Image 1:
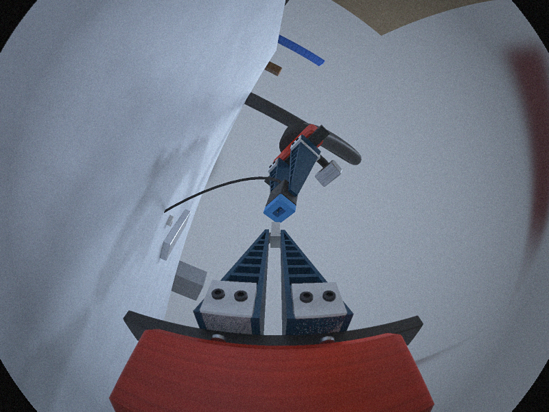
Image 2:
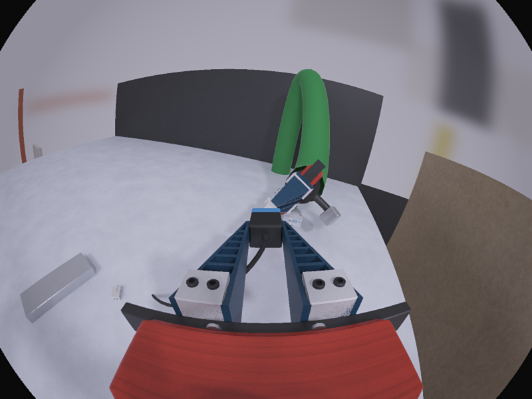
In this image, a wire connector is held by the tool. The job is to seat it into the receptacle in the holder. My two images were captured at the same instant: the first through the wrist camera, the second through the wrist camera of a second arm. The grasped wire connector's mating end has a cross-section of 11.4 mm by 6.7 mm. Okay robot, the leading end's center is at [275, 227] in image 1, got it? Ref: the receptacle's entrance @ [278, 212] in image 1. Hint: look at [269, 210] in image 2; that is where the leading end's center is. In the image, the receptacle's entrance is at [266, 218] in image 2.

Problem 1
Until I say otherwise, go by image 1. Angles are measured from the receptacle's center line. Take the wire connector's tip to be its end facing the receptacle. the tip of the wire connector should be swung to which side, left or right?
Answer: right
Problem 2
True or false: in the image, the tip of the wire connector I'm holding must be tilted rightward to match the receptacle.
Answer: True
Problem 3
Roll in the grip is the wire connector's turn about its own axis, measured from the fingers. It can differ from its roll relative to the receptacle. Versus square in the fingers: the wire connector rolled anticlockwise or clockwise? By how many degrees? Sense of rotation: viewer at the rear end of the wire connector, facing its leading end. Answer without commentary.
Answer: 0°
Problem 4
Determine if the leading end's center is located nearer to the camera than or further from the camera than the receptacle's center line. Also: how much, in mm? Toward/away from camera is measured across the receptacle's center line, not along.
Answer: Nearer, 4 mm
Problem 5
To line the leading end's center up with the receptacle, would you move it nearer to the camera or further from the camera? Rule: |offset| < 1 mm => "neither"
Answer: Further
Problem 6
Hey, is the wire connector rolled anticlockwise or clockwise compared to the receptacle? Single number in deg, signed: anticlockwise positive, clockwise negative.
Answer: 39
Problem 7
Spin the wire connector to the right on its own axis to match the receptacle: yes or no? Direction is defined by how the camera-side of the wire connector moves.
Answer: Yes
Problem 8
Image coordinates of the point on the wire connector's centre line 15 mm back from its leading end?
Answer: [275, 241]
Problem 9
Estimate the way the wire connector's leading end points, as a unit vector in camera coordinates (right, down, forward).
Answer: [0.01, -0.62, 0.79]
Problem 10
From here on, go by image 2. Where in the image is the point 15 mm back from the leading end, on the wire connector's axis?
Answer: [271, 203]
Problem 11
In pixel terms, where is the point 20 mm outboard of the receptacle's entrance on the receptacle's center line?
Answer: [266, 209]
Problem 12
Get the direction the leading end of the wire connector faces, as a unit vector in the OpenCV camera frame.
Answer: [-0.13, 0.43, -0.89]
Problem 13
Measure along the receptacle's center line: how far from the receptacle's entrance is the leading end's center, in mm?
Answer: 22 mm
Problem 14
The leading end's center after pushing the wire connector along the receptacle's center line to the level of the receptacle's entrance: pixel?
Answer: [270, 219]
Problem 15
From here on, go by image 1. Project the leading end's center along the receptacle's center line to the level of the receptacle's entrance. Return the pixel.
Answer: [280, 209]
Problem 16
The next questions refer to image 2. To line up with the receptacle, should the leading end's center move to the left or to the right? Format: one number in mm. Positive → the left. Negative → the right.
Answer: 3
